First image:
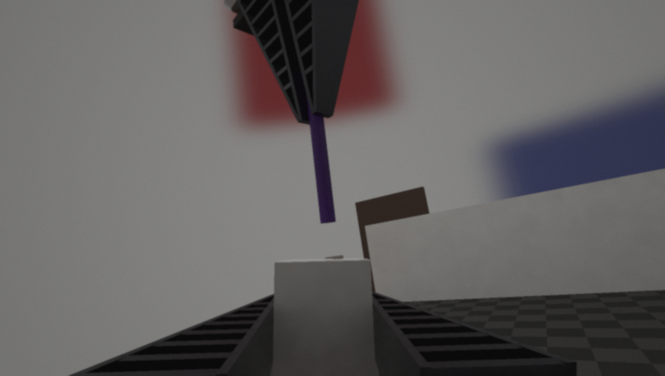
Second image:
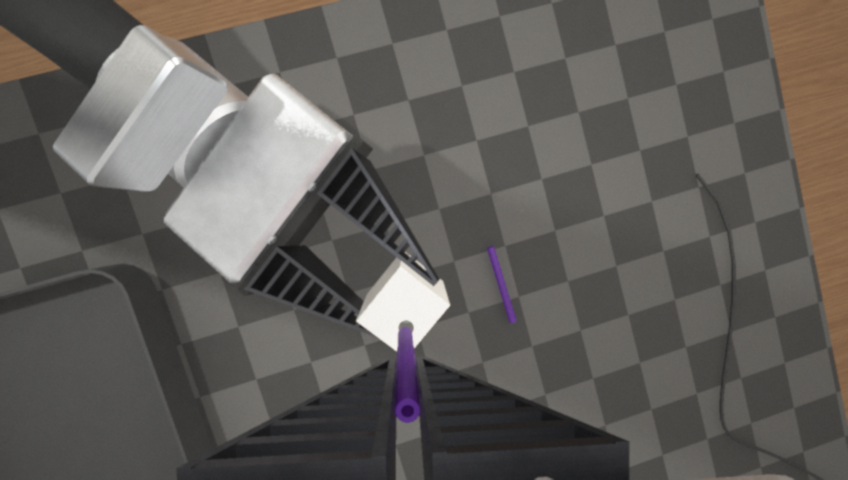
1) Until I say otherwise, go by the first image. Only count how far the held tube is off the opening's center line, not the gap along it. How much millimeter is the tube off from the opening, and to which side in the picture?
2.0 mm to the left
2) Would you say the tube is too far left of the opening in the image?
Yes
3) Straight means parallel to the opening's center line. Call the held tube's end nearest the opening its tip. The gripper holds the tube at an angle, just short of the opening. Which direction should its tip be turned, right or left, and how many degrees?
Left, 5 degrees
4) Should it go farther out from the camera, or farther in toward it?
Farther out from the camera, 1.9 mm.
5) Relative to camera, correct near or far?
Far
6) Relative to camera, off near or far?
Near
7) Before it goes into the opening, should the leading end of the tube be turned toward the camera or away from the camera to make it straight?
toward
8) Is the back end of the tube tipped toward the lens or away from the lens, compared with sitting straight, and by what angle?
Toward the lens, 2°
